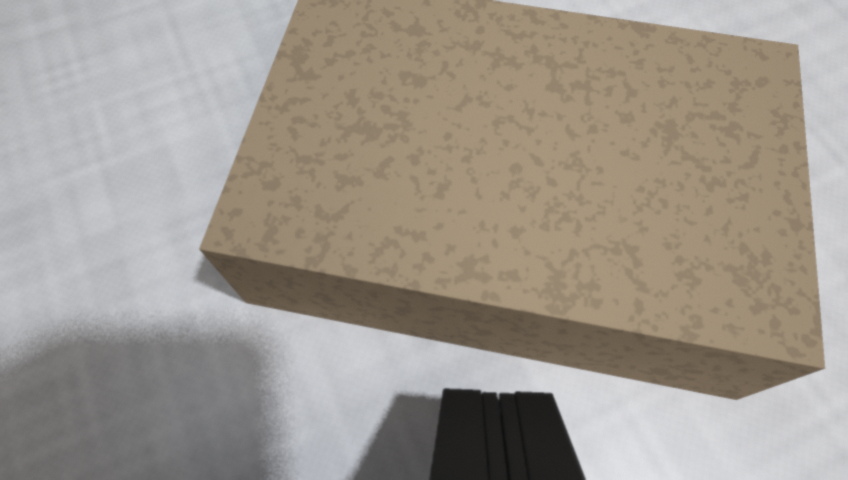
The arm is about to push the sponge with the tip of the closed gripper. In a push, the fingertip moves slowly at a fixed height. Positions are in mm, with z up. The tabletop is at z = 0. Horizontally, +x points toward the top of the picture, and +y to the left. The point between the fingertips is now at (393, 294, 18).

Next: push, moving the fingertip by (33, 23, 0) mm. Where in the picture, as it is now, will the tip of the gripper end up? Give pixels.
(357, 232)

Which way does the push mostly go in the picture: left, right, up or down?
up

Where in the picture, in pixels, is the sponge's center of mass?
(513, 178)

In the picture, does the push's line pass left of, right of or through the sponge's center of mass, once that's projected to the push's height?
Left of it

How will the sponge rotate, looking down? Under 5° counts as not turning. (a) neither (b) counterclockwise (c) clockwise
c

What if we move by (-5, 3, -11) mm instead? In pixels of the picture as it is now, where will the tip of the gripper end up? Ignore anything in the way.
(471, 467)

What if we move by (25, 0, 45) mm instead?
(528, 110)

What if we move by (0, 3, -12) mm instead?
(467, 435)
